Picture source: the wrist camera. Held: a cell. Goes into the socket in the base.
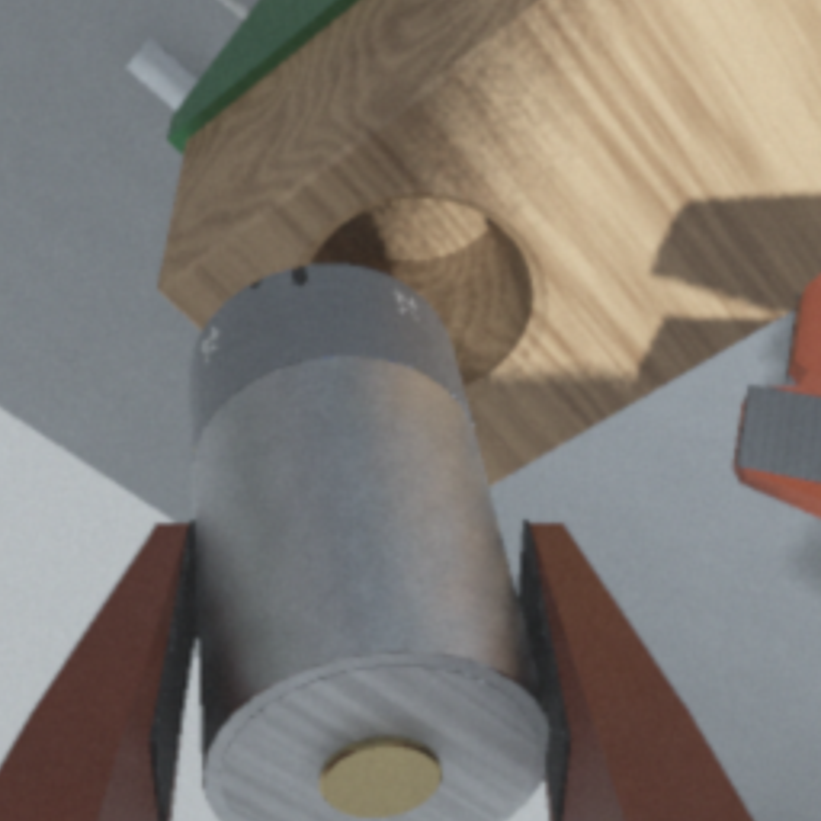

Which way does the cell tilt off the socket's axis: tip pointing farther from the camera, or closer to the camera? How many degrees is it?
closer, 1°

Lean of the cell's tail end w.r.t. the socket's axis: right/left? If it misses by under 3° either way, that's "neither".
right

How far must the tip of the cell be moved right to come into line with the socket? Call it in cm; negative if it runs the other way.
1.27

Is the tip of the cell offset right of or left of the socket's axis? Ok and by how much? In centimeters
left, 1.27 cm

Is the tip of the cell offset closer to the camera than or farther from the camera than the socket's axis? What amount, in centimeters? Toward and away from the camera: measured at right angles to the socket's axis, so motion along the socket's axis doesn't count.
closer, 0.96 cm

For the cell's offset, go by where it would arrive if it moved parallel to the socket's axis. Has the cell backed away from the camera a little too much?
No
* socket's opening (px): (417, 310)
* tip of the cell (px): (322, 377)
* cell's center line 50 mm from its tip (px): (366, 683)
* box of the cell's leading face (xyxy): [189, 262, 453, 477]
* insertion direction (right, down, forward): [0.00, -0.70, 0.71]
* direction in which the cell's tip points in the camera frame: [-0.11, -0.71, 0.70]
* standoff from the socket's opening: 2.91 cm
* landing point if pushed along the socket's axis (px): (328, 252)
